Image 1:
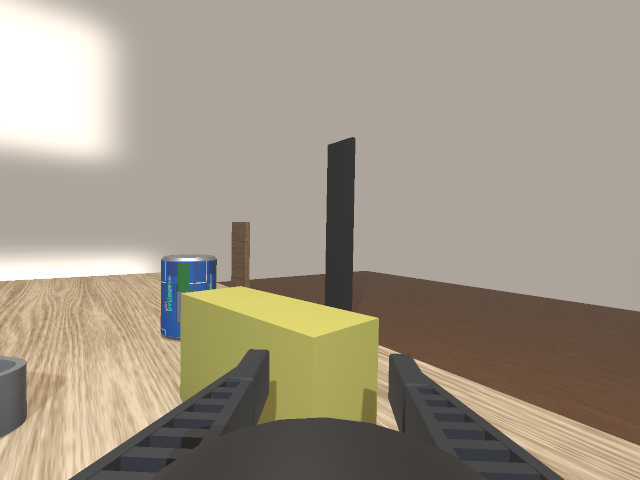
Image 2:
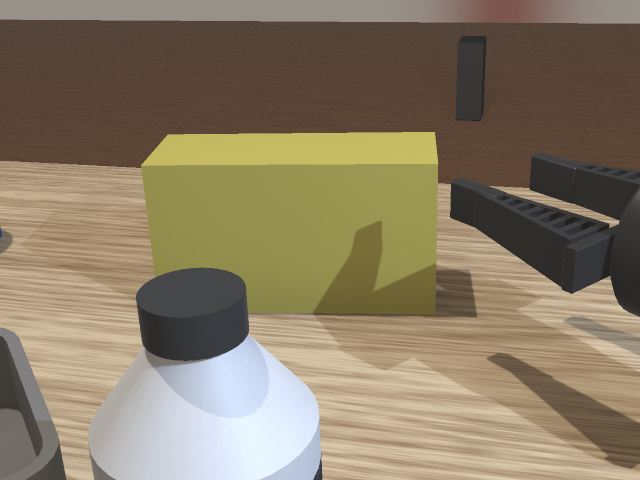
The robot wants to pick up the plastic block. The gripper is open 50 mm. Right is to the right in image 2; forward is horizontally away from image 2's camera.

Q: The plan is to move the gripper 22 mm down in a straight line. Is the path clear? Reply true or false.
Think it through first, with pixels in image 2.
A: Path of the gripper's tip: (497, 184) to (495, 223)
Height above the table: 88 mm to 66 mm
Nothing is in the way.
Answer: true
